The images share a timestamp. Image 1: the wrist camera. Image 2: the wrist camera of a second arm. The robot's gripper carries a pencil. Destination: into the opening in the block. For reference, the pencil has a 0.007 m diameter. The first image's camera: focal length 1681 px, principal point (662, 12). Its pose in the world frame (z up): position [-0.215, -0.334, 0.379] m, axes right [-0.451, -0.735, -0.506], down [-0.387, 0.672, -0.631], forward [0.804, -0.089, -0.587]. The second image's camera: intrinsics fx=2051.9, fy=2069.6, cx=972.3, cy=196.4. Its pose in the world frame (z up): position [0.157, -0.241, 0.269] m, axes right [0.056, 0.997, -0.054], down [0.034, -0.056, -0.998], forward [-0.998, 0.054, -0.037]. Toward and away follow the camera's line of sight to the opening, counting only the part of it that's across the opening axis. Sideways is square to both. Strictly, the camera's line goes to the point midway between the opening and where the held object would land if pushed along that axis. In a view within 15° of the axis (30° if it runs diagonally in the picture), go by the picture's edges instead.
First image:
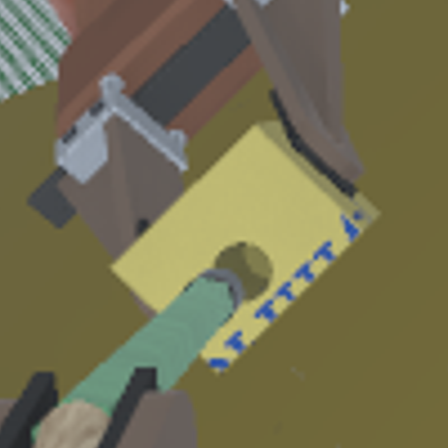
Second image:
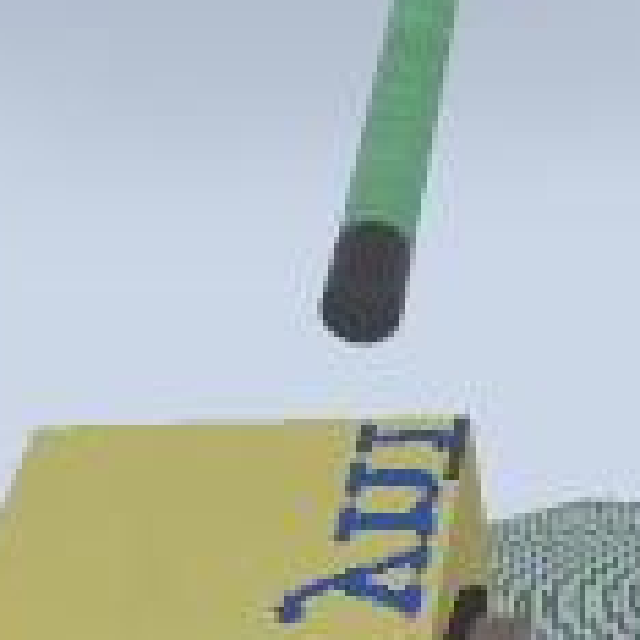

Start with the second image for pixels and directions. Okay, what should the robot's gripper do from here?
Tilt the pencil's tail end 3 degrees closer to the camera, pivoting on its leading end. Shift the pencil 1.2 mm right and 0.9 mm closer to the camera. Then push it straight in.
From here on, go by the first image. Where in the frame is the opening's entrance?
(242, 272)
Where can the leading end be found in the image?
(217, 293)
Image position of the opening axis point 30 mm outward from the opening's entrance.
(205, 299)
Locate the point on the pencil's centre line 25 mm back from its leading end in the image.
(191, 319)
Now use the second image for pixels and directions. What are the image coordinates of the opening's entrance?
(315, 561)
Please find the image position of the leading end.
(359, 319)
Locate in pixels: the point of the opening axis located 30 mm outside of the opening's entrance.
(377, 306)
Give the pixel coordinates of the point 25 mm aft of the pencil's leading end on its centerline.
(392, 160)
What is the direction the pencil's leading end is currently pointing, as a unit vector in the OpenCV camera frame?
[0.12, 0.56, -0.82]
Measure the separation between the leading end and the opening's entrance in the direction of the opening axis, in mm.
28.9
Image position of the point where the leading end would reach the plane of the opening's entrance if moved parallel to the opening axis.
(297, 566)
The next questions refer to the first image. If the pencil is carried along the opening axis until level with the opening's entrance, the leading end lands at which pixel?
(251, 268)
